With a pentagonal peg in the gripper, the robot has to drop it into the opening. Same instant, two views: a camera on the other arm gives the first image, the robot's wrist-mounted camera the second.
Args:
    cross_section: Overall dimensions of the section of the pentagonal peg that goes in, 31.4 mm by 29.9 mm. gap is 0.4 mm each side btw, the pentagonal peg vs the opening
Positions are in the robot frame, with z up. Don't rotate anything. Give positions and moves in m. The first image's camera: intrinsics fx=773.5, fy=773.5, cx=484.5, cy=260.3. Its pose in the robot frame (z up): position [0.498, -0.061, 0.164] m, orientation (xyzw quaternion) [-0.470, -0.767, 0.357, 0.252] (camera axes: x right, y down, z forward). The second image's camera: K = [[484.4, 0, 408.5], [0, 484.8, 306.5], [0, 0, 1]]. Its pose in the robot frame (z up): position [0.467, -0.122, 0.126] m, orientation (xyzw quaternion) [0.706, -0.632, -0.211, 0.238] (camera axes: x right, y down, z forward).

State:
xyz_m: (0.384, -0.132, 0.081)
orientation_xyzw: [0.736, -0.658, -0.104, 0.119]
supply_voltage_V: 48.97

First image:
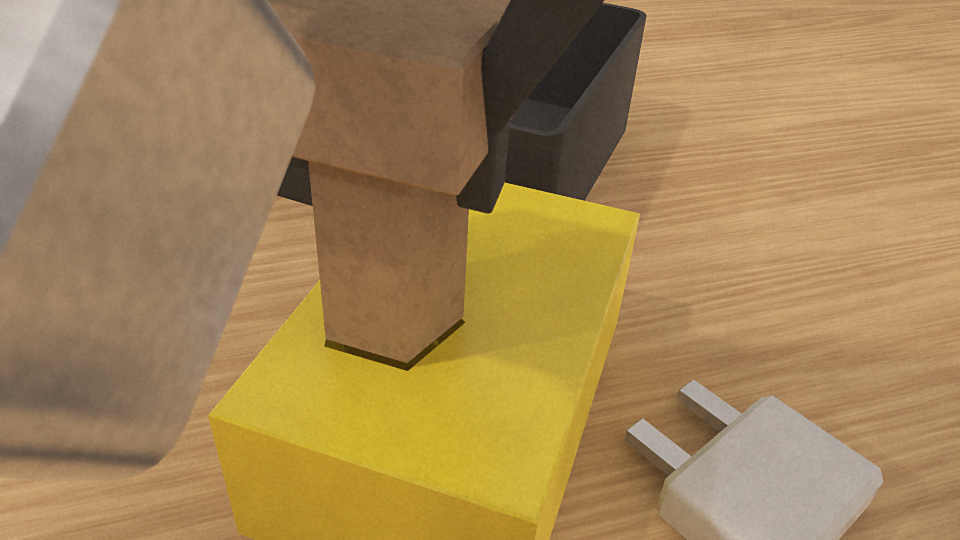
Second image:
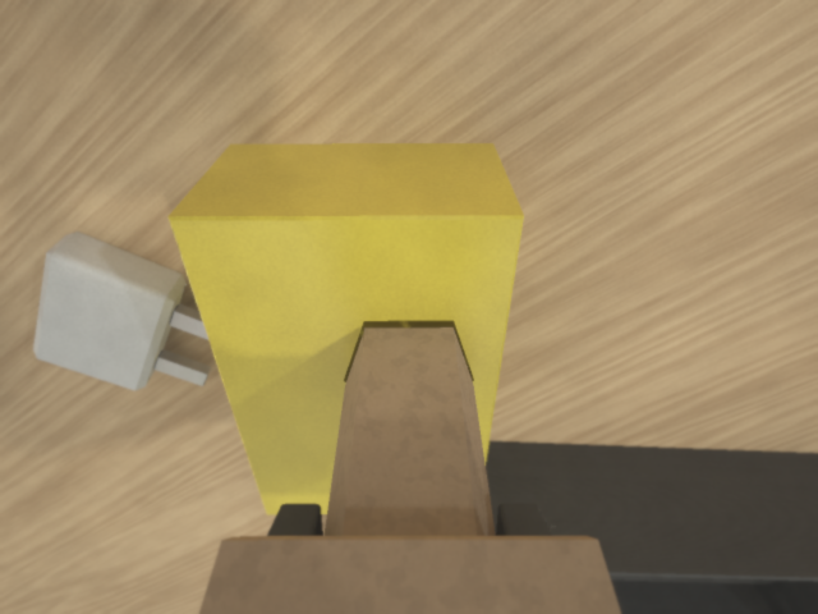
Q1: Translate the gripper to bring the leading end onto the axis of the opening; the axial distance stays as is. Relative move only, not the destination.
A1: (0.000, 0.000, 0.000)
